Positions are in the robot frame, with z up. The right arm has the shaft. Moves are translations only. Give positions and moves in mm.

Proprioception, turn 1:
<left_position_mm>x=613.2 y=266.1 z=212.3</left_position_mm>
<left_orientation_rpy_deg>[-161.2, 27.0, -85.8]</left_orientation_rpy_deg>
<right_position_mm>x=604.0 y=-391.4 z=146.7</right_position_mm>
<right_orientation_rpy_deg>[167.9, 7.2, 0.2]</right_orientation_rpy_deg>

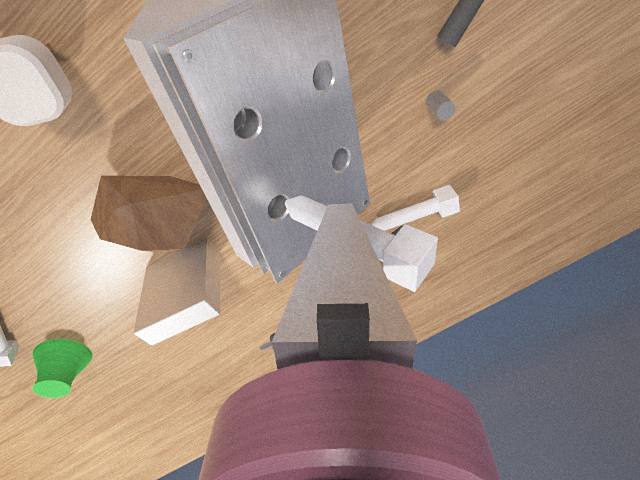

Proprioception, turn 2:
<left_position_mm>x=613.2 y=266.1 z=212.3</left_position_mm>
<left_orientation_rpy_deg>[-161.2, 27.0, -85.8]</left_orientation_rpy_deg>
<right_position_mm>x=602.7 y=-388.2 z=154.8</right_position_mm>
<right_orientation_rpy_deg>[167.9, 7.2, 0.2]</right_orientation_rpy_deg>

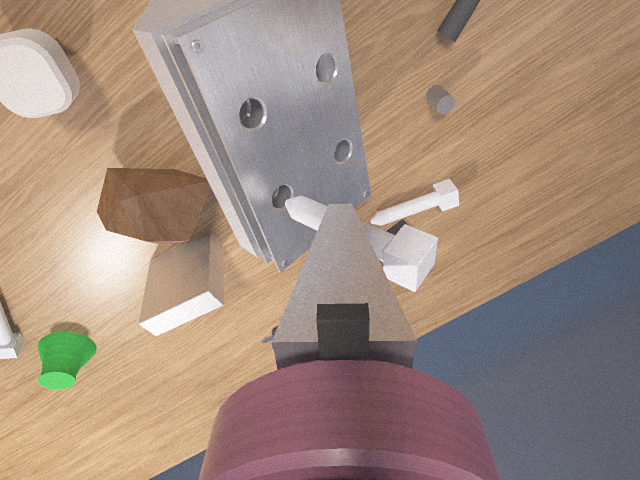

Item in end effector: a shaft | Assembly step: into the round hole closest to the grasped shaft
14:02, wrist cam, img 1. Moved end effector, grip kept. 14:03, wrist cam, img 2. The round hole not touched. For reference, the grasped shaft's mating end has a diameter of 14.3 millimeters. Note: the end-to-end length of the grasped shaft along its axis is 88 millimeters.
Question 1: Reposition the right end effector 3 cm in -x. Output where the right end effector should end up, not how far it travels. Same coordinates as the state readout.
x=572.7 y=-388.2 z=154.8
